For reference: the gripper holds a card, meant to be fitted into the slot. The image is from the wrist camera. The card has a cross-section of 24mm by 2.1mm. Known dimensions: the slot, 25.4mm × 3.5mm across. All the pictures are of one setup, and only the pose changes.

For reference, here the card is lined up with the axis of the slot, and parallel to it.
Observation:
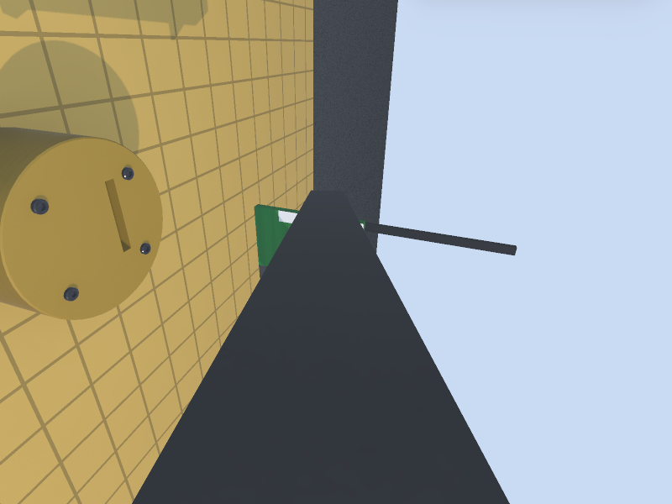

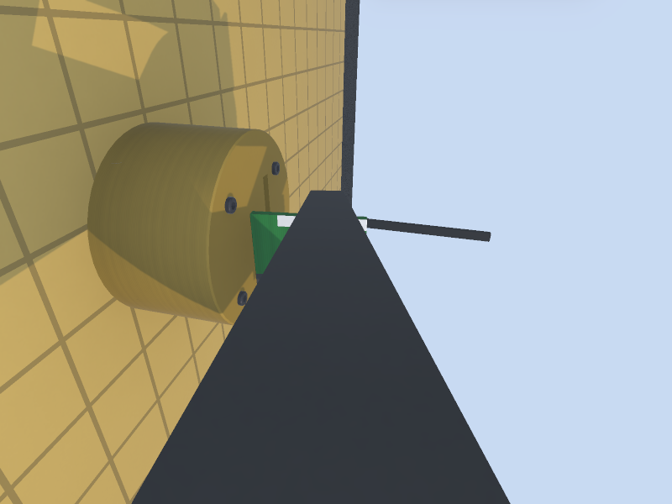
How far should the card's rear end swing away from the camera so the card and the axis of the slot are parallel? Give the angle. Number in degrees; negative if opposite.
-6
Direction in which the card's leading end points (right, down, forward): [-0.99, -0.06, 0.09]

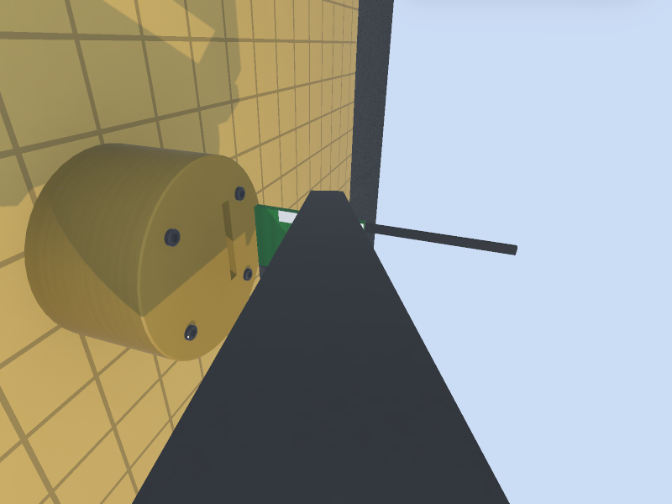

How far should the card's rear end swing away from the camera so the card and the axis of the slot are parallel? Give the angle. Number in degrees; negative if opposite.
1
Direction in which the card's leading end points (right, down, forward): [-0.95, -0.17, 0.27]

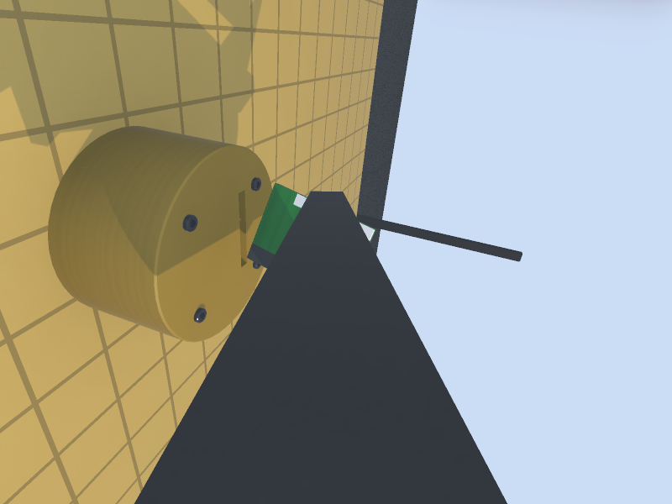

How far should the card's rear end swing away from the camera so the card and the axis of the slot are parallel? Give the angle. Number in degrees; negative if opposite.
-2
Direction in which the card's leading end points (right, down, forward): [-0.87, -0.43, 0.22]

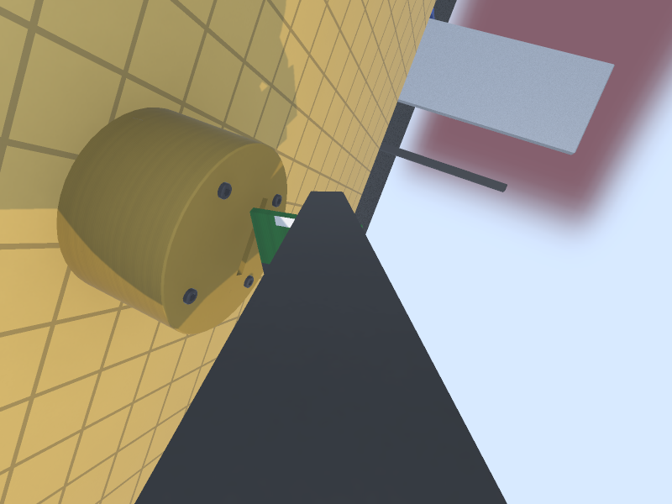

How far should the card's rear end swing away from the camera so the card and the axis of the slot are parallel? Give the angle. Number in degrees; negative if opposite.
3
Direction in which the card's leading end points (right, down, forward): [-0.95, -0.17, 0.27]

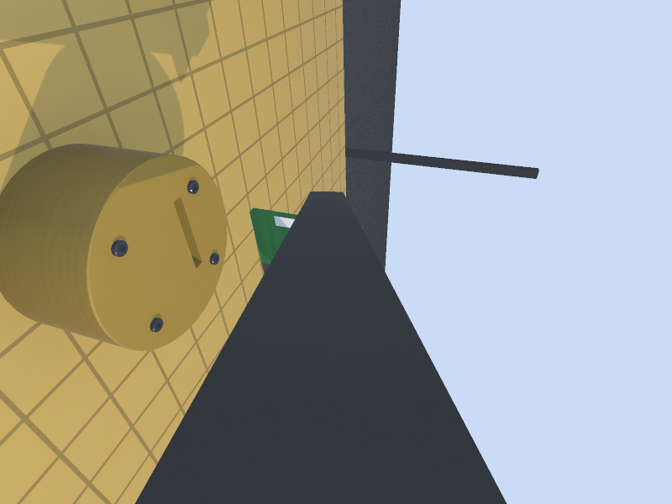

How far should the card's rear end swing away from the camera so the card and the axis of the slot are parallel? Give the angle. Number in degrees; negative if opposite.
0
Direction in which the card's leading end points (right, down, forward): [-0.95, -0.17, 0.27]

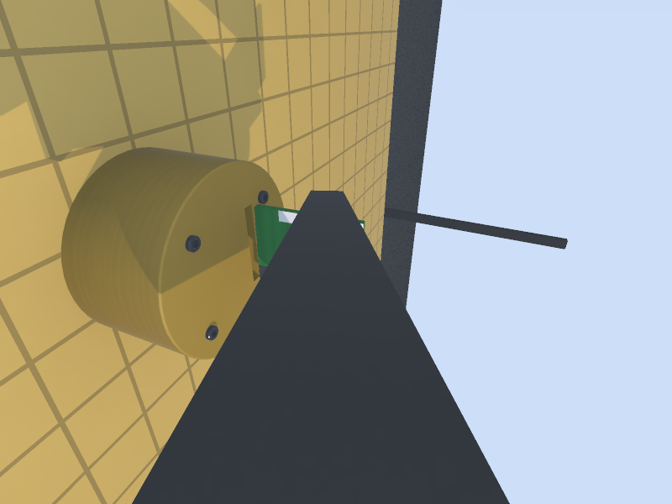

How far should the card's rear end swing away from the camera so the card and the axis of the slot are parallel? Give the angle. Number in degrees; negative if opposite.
-4
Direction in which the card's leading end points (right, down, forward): [-0.95, -0.17, 0.27]

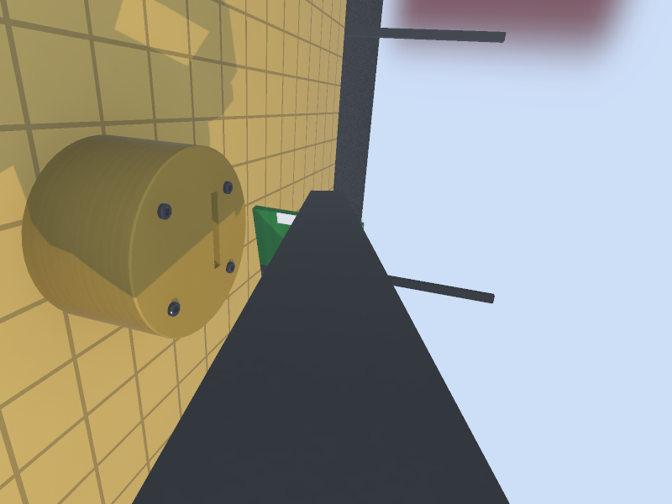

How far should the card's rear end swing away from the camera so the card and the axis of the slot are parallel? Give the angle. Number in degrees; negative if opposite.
2
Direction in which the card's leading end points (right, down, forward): [-0.95, -0.17, 0.27]
